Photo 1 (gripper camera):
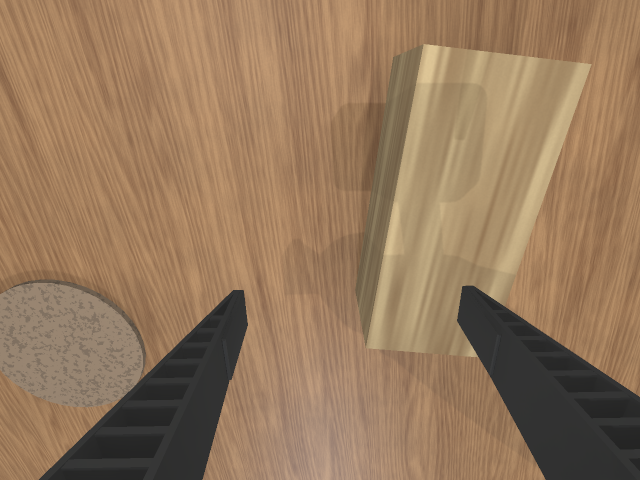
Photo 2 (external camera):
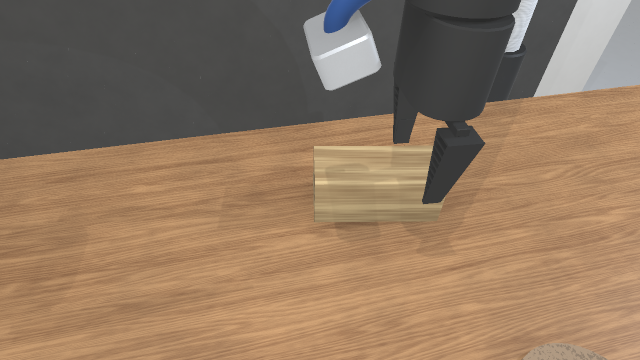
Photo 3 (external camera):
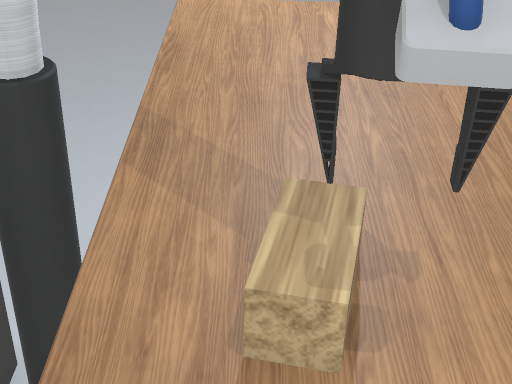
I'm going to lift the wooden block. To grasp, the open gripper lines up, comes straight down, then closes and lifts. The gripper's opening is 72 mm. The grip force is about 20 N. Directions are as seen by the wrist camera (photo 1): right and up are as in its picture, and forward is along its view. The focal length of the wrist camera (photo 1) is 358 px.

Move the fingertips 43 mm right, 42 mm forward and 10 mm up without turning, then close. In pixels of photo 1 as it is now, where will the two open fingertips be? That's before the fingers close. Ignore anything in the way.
(360, 268) and (519, 265)

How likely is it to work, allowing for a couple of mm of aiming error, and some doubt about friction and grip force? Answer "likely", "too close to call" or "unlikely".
likely
